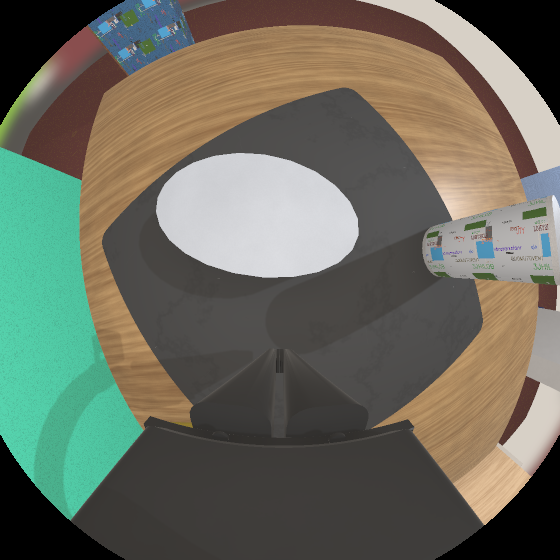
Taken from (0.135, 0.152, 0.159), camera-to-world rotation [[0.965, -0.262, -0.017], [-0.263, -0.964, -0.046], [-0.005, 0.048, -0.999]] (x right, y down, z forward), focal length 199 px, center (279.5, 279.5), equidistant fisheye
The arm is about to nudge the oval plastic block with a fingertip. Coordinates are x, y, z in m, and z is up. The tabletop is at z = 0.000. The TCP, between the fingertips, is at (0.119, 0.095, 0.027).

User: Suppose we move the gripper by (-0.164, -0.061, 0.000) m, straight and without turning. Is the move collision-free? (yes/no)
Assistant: yes

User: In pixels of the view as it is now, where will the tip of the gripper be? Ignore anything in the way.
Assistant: (147, 424)

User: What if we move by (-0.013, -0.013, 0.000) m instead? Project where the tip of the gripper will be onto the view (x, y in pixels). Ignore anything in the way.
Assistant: (267, 373)

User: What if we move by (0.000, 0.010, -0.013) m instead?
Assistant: (276, 335)

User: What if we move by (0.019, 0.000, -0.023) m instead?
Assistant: (302, 337)
